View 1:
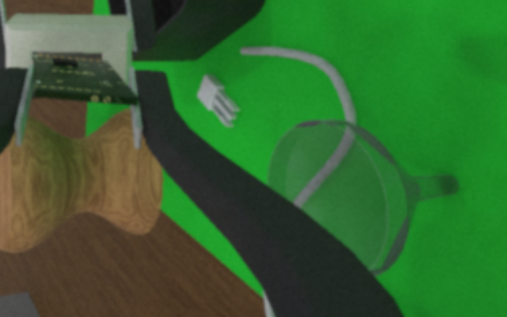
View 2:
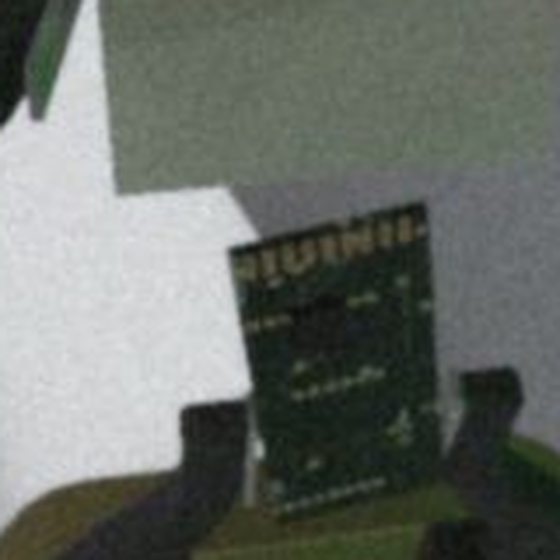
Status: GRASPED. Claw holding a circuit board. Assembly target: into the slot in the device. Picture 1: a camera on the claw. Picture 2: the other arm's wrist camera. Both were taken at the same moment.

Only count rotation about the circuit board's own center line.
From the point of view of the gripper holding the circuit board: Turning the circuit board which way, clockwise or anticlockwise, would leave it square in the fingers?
Anticlockwise
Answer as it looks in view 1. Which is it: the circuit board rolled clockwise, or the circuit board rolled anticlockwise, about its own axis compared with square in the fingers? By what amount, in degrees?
Clockwise, 5 degrees
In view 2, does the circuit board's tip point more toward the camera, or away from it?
Toward
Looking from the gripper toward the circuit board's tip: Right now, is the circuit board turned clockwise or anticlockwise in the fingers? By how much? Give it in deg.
Clockwise, 5 degrees
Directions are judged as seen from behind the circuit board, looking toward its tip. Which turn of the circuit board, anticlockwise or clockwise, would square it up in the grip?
Anticlockwise
